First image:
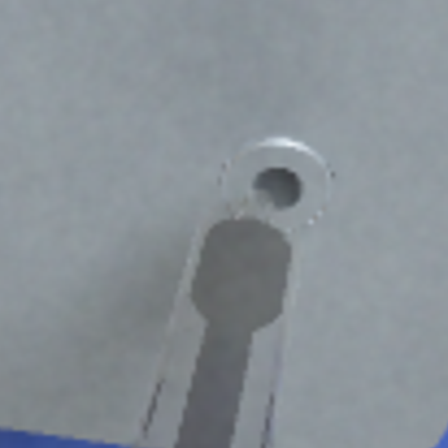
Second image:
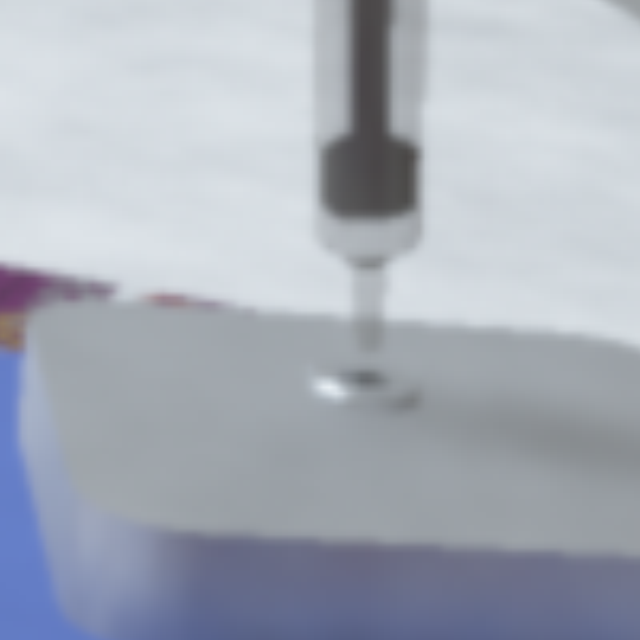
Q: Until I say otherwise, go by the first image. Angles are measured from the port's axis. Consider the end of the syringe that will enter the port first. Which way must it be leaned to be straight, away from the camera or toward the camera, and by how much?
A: Toward the camera, 11°
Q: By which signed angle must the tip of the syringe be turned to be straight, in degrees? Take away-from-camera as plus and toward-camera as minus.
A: -11°
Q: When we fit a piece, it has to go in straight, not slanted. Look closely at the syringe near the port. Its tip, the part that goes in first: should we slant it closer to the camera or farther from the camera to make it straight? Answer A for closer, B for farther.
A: A
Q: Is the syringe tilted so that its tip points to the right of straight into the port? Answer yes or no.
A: yes
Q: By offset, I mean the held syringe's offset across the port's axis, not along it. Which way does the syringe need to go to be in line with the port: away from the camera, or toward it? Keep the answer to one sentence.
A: It needs to go away from the camera.
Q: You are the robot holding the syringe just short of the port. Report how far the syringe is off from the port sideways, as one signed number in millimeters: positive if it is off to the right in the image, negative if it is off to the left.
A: -2 mm
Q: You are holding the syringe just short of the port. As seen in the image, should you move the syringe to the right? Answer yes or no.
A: Yes
